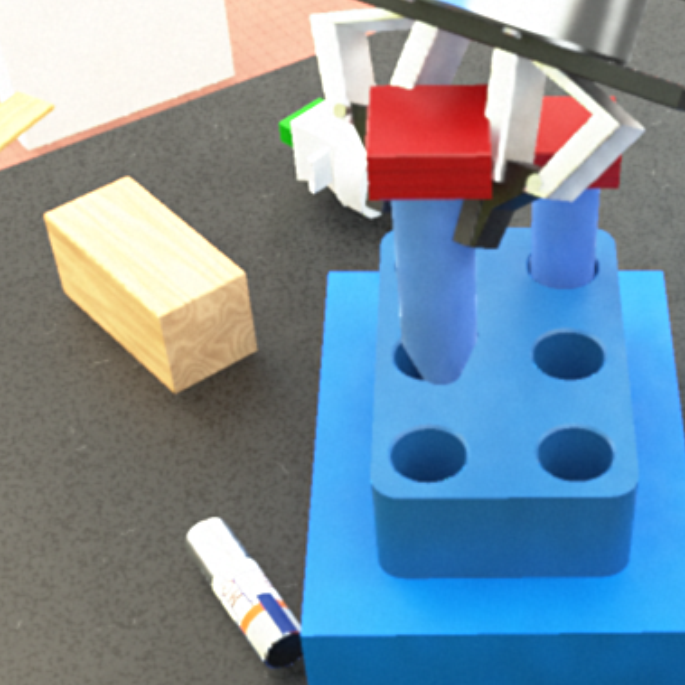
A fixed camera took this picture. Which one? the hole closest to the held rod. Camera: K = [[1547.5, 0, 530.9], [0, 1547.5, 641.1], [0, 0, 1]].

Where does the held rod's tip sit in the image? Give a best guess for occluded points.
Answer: (441, 371)
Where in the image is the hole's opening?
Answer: (428, 453)
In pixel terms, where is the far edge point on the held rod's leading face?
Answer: (440, 358)
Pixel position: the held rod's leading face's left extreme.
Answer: (421, 372)
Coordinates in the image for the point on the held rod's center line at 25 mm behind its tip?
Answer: (438, 310)
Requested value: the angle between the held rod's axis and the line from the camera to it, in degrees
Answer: 48
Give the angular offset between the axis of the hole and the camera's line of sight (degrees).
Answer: 45
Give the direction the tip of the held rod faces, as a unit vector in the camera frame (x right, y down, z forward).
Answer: [-0.01, 0.62, 0.78]
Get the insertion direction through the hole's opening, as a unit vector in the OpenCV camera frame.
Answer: [-0.02, 0.62, 0.79]
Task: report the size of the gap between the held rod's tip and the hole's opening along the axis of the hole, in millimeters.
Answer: 29.0
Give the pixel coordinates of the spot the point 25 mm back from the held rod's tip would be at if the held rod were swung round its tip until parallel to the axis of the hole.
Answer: (439, 310)
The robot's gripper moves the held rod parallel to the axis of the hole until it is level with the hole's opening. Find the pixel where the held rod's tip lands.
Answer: (443, 436)
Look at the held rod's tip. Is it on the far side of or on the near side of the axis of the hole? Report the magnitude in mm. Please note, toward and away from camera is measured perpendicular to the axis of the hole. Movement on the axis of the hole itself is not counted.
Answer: 7.6 mm to the far side
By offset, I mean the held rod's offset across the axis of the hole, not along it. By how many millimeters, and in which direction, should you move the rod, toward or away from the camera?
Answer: 7.6 mm toward the camera
